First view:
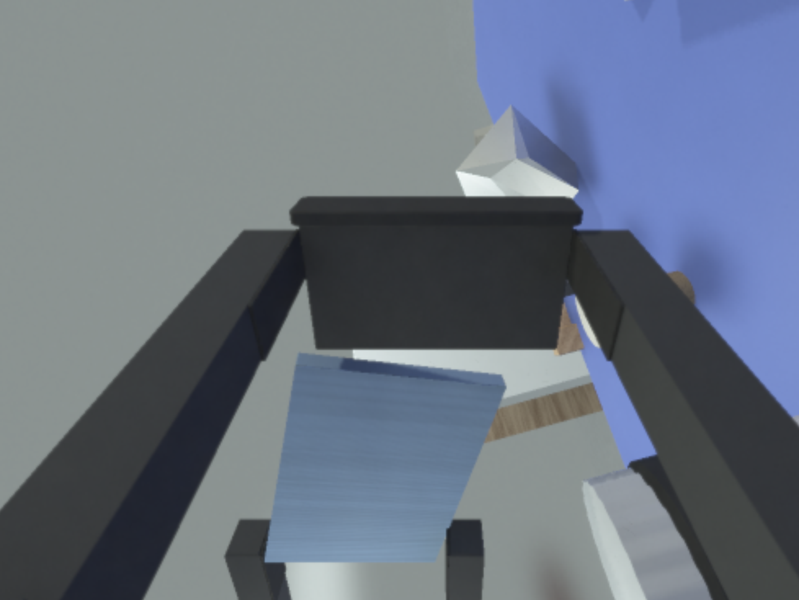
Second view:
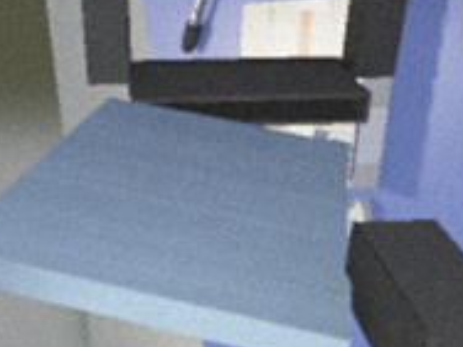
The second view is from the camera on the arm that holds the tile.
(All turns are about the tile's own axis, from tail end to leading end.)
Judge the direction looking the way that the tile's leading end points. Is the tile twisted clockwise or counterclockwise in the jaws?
Clockwise

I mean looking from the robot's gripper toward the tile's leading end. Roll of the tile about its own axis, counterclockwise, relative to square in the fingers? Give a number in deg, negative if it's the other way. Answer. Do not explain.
-8

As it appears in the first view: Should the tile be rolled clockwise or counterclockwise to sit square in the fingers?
Clockwise

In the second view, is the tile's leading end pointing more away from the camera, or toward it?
Away
